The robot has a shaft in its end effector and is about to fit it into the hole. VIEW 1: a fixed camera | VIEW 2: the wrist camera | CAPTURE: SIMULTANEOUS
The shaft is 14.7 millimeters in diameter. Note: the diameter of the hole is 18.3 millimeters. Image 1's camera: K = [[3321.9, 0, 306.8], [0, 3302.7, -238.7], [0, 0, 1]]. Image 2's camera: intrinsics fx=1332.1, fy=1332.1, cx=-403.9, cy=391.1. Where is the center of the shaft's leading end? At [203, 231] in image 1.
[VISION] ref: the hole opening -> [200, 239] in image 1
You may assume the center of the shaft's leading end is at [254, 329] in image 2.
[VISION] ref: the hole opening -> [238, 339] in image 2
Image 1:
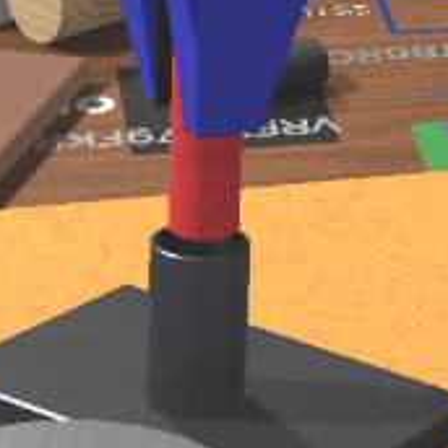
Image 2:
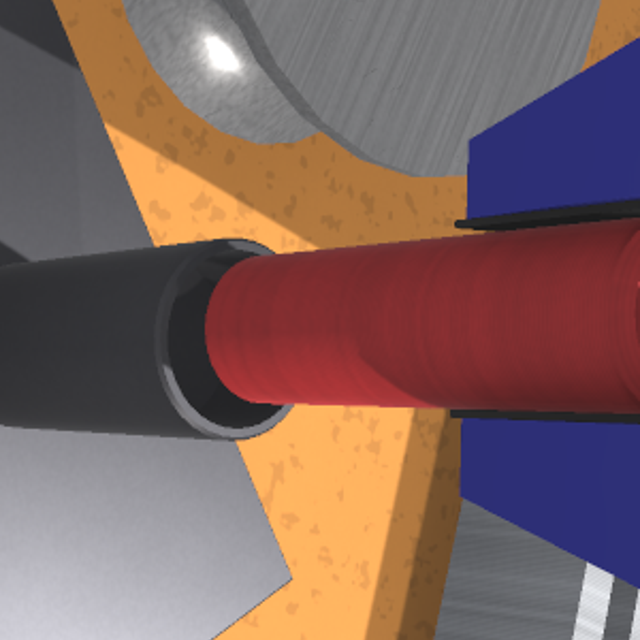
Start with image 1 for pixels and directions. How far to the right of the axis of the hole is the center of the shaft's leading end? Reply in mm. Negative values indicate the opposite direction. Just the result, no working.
0.6
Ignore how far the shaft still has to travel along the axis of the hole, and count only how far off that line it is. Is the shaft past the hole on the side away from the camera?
No
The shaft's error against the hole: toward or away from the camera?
Toward
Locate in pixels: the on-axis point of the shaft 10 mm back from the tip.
[204, 185]
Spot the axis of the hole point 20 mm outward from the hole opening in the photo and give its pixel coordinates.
[203, 148]
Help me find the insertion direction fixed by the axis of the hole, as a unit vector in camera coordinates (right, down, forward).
[-0.04, 0.97, 0.24]
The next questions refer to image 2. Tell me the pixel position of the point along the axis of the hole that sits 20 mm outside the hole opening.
[418, 334]
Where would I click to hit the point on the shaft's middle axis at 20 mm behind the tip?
[439, 323]
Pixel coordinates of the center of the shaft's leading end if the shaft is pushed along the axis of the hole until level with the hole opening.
[237, 330]
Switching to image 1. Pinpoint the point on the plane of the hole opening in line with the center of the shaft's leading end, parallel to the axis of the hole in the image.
[202, 241]
